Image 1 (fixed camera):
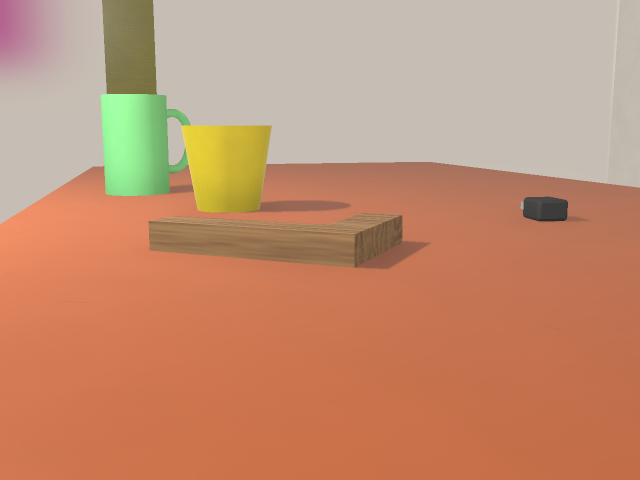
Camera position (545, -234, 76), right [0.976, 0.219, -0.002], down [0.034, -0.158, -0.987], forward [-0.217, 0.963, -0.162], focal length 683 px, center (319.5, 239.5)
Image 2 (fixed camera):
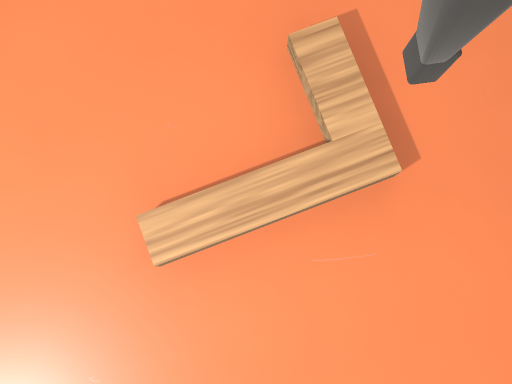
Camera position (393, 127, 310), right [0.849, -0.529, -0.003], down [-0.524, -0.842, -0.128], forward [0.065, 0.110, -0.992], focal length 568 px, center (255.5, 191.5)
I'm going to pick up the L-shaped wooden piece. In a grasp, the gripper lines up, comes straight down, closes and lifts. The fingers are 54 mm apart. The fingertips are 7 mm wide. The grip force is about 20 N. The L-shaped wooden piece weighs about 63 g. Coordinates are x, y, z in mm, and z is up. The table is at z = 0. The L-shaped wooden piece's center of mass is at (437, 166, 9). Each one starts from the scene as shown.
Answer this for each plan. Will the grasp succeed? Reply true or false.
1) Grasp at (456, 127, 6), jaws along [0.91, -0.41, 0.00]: false
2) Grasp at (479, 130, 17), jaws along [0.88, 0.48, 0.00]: false
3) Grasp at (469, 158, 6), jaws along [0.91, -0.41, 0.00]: true
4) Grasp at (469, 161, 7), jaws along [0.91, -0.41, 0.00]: true
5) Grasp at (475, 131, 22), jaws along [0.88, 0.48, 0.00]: false
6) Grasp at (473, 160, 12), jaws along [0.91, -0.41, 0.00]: true
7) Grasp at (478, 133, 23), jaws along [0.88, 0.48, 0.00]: false
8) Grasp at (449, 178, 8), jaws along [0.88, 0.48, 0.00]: false
